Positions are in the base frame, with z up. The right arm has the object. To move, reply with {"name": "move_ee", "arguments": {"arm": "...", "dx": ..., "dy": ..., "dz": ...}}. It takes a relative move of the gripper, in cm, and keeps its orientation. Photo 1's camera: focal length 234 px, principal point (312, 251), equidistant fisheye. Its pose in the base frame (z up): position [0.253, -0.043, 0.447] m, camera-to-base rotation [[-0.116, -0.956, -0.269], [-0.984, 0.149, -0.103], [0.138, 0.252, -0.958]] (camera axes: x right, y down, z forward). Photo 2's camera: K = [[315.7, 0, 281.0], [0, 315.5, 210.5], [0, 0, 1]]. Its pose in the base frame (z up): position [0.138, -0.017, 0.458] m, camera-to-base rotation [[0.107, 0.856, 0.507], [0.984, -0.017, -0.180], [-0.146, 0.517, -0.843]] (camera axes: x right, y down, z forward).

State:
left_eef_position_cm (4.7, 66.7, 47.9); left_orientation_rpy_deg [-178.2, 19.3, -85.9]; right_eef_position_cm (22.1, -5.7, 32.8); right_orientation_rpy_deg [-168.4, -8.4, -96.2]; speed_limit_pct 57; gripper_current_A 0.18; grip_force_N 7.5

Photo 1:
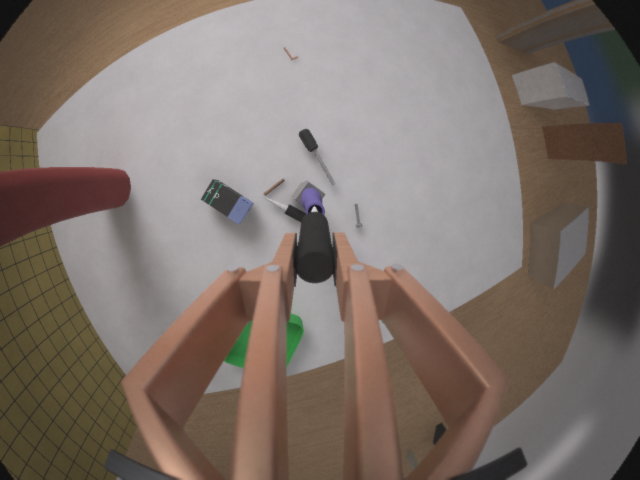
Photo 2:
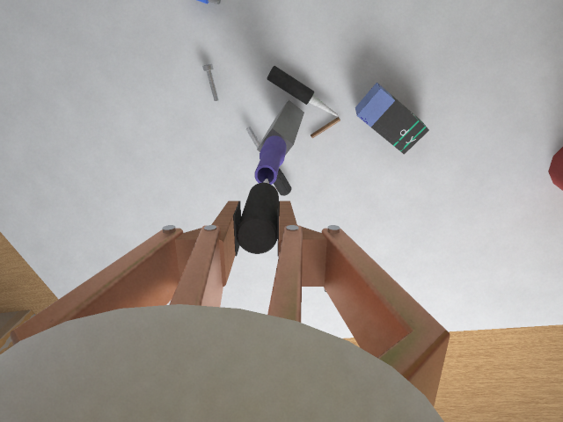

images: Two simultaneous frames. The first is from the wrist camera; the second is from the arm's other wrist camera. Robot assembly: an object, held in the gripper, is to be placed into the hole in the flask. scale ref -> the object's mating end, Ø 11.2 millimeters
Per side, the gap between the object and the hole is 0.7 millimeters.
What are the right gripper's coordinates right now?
(22.1, -5.7, 32.8)
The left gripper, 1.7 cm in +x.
{"name": "move_ee", "arguments": {"arm": "left", "dx": 1.7, "dy": 0.0, "dz": 0.0}}
